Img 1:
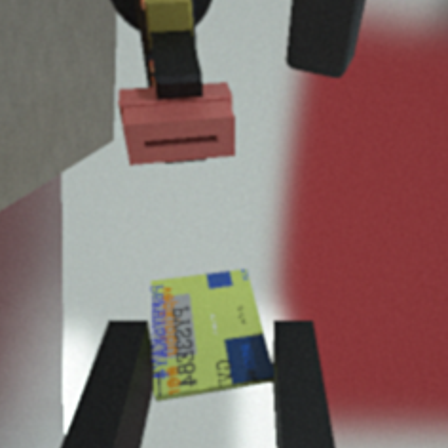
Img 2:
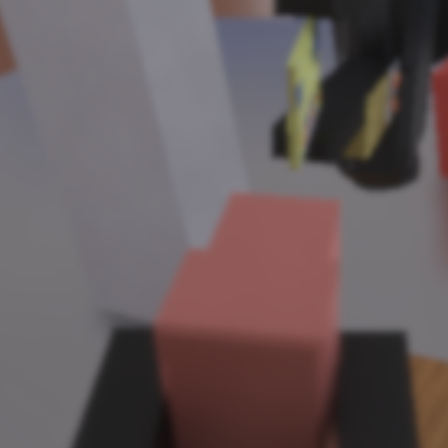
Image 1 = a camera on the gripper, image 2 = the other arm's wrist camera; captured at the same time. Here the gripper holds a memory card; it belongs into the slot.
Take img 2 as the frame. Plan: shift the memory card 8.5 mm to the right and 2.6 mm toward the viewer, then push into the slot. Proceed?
Yes. It's already straight, so go ahead.
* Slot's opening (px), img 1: [181, 141]
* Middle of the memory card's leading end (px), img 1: [199, 277]
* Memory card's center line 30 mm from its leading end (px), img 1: [215, 380]
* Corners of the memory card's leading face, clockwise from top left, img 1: [151, 280], [246, 268], [246, 274], [152, 286]
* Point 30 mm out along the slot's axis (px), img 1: [189, 190]
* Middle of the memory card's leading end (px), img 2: [293, 120]
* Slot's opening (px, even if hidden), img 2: [288, 302]
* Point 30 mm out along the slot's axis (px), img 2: [318, 190]
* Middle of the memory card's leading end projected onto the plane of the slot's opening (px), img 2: [228, 297]
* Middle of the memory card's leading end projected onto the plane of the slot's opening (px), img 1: [183, 165]
